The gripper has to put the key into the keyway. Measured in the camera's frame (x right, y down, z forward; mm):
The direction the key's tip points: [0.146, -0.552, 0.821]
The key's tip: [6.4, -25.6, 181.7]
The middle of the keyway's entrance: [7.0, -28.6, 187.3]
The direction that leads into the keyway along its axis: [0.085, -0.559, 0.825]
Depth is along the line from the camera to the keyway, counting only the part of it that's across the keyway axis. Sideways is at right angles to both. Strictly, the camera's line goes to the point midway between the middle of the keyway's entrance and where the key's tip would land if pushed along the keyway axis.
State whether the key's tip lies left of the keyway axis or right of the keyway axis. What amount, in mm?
left, 0.2 mm
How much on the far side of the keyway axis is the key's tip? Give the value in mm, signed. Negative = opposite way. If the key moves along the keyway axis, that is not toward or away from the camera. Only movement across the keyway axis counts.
-0.6
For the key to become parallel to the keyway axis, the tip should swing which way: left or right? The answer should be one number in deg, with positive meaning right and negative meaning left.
-4
